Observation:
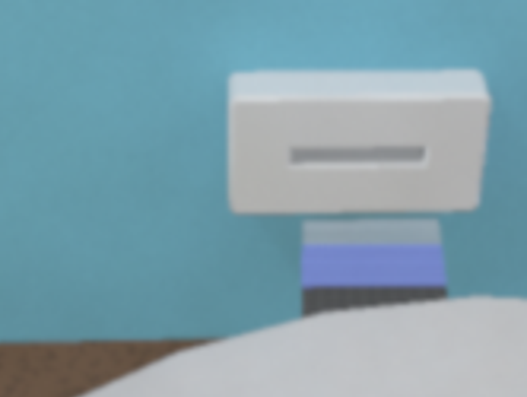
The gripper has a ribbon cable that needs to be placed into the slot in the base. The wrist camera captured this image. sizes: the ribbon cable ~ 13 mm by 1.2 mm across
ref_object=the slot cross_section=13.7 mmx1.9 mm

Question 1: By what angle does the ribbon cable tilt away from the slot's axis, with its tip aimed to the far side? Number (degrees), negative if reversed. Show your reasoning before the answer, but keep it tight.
Tip at (370, 224)
10 mm back along its center line: (374, 289)
If it were straight, that would be at (381, 289)
The difference has a component of 1.4 px to the near side
At about 8.65 px/mm, that's 1.4 / 8.65 = 0.2 mm
Its tail end leans asin(0.2 / 10) = 1° that way, so its tip points to the far side
Answer: 1
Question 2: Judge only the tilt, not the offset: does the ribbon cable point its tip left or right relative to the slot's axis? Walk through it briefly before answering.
Tip at (370, 224)
10 mm back along its center line: (374, 289)
If it were straight, that would be at (381, 289)
The difference has a component of 7.4 px left
At about 11.12 px/mm, that's 7.4 / 11.12 = 0.7 mm
Its tail end leans asin(0.7 / 10) = 4° that way, so its tip points right
Answer: Right
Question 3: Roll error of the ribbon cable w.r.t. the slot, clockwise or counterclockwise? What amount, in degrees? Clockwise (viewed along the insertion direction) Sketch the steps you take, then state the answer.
Across its tip, its midline runs from (302, 225) to (437, 224)
Matched to the slot, that would run from (302, 223) to (437, 226)
So it's rolled about 2° counterclockwise
Answer: 2° counterclockwise
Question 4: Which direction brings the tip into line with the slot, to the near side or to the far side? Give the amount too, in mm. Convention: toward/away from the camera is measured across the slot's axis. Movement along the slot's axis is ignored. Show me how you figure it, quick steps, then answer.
Tip at (370, 224), slot at (358, 157)
Gap along the axis ≈ 9.5 mm
Pushed straight in, it lands at (360, 170)
Its miss has a component of 13.2 px to the far side
Scale that way ≈ 8.21 px/mm
Offset = 13.2 / 8.21 = 1.6 mm
Answer: 1.6 mm to the near side
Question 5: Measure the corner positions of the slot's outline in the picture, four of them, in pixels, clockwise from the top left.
(290, 150), (425, 148), (424, 164), (290, 166)
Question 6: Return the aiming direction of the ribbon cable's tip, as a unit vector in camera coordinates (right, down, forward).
[0.01, -0.57, 0.82]
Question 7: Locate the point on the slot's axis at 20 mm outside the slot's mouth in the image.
(379, 279)
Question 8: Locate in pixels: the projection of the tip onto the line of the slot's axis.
(367, 211)
